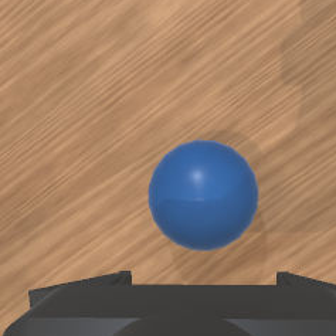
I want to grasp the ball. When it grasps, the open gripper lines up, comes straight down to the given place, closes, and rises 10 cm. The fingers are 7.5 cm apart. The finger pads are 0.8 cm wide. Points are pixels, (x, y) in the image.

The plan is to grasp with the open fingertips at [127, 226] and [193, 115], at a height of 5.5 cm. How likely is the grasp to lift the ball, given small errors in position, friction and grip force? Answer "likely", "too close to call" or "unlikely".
unlikely
